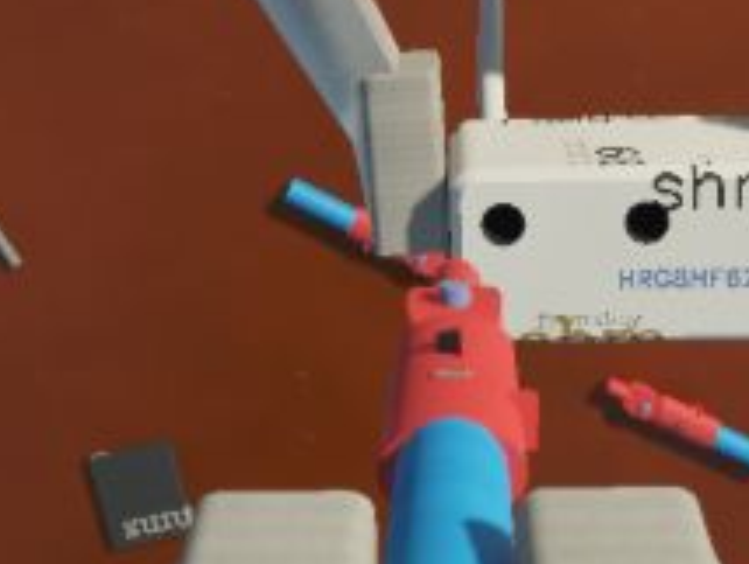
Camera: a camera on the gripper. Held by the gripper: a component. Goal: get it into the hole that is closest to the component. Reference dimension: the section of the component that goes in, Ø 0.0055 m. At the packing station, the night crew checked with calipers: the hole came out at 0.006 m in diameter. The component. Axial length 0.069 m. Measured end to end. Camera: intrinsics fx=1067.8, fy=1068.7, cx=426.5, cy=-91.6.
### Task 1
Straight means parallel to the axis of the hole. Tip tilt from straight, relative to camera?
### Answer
8° away from the camera.

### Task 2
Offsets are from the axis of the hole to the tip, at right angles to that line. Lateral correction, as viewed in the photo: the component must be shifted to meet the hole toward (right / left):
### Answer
Right

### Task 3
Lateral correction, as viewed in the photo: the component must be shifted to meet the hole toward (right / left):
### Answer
Right

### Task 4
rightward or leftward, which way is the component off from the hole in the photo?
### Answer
leftward

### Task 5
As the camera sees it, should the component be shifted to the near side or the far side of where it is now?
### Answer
the far side

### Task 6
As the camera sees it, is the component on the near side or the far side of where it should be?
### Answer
the near side

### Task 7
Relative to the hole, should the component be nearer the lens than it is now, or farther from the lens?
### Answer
Farther
